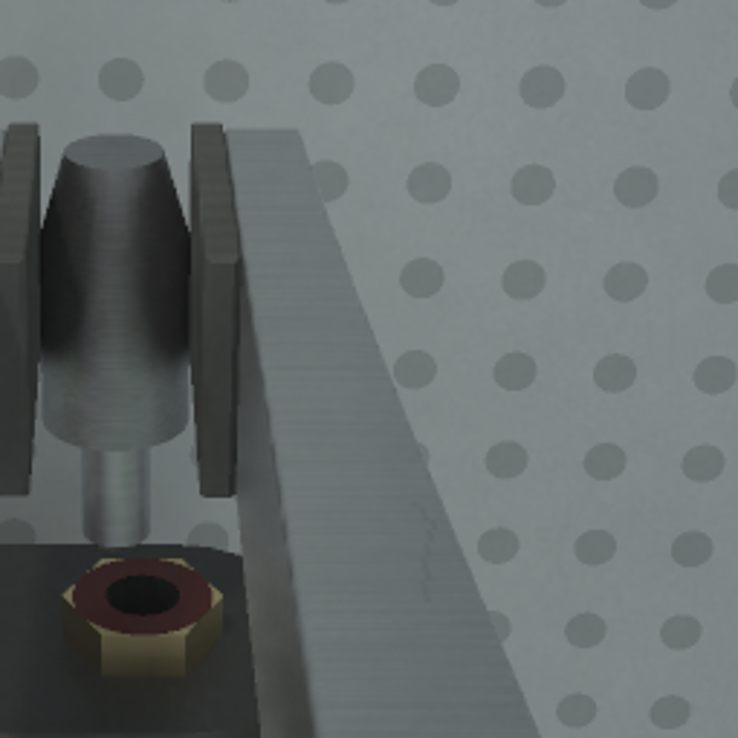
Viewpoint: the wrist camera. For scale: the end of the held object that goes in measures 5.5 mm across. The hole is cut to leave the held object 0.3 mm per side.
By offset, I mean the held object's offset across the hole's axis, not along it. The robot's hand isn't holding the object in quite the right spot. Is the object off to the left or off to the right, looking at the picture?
It's off to the left.
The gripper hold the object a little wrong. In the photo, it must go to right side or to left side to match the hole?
Right side
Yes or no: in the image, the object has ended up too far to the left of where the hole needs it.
Yes
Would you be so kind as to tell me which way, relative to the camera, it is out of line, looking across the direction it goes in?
Away from the camera
